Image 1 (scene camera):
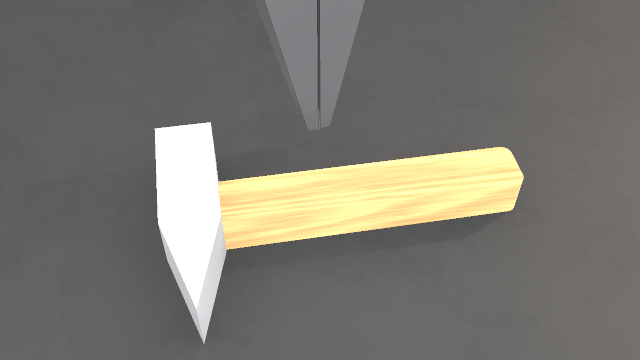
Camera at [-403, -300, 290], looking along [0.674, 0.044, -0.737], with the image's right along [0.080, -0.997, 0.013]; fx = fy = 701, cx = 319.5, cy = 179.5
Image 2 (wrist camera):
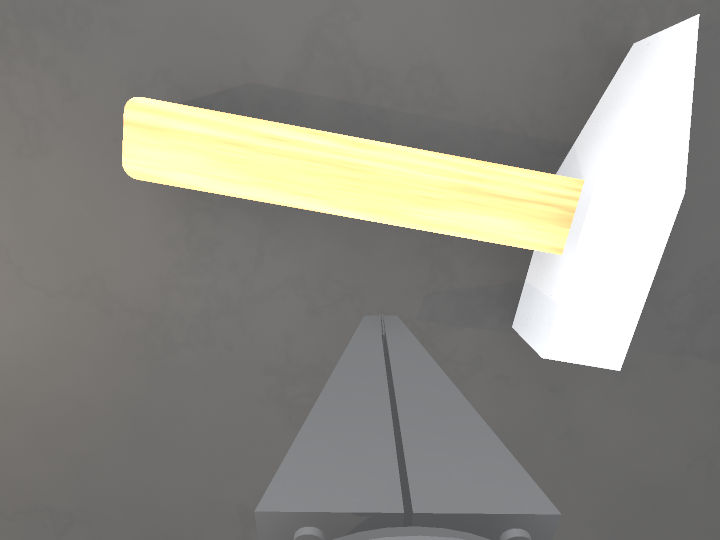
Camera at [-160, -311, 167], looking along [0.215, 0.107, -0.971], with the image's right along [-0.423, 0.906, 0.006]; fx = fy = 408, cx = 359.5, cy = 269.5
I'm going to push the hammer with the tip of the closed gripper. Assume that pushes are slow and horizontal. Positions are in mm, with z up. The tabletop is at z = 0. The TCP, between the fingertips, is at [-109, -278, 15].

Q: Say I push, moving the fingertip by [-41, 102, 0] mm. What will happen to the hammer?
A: It slides, and turns counterclockwise by about 50° (seen from above).

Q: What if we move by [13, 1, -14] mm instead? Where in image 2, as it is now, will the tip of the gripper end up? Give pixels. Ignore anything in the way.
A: [367, 340]

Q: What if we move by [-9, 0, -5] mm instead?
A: [389, 303]
